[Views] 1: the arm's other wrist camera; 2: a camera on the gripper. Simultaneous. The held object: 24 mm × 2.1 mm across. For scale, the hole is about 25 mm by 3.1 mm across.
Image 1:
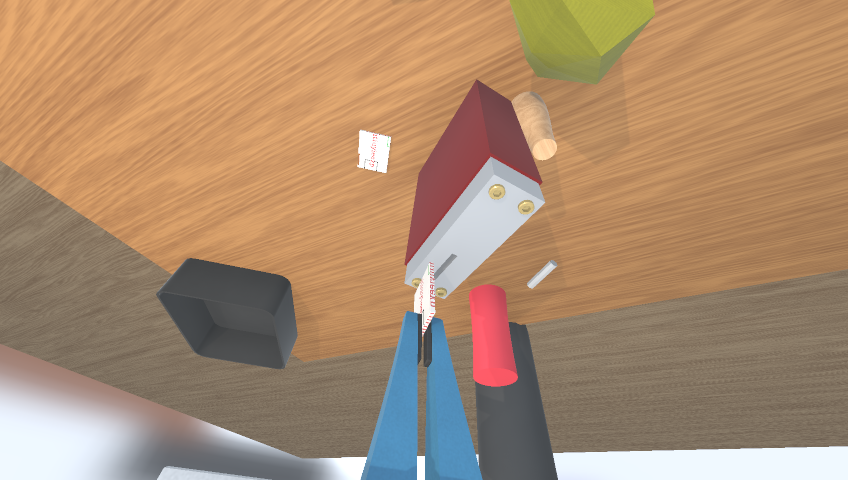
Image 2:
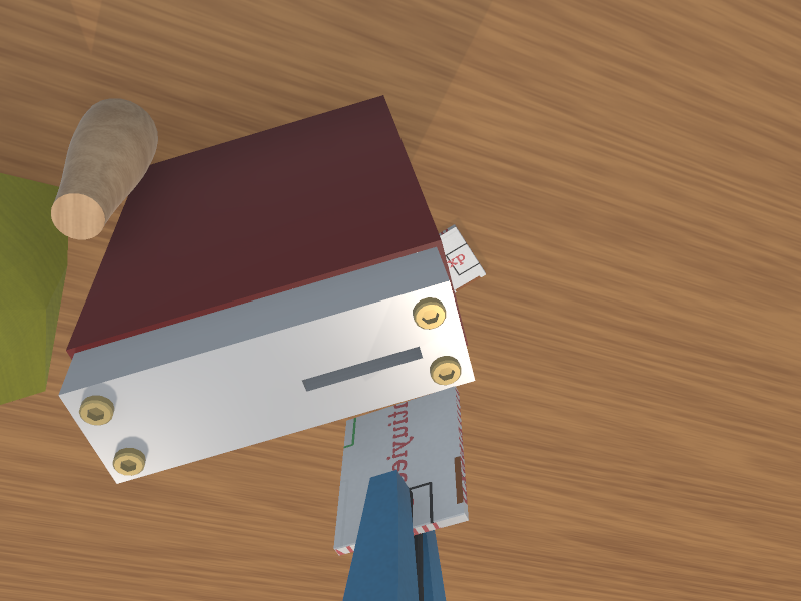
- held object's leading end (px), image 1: [423, 279]
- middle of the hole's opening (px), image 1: [441, 268]
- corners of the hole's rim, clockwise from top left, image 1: [452, 253], [457, 255], [432, 282], [427, 280]
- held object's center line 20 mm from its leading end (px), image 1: [423, 309]
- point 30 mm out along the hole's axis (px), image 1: [440, 319]
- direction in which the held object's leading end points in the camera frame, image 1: [0.02, -0.57, 0.82]
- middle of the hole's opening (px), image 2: [362, 368]
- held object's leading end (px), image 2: [401, 406]
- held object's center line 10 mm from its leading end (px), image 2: [401, 441]
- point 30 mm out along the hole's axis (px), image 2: [378, 472]
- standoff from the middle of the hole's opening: 6 mm
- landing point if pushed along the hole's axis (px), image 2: [397, 387]
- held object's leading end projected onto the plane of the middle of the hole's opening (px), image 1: [424, 270]

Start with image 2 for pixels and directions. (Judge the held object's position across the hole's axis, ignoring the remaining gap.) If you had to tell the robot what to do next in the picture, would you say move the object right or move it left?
I'd say move it left.

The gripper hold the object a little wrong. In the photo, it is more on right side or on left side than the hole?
Right side

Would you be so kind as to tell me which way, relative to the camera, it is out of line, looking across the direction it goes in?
Away from the camera

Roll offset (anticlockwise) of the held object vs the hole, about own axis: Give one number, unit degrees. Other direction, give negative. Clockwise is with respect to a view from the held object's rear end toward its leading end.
10

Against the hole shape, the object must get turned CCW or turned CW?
CW

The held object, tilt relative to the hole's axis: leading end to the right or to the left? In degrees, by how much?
9° right

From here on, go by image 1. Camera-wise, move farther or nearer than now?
Nearer

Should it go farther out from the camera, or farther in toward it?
Farther in toward the camera, 2 mm.
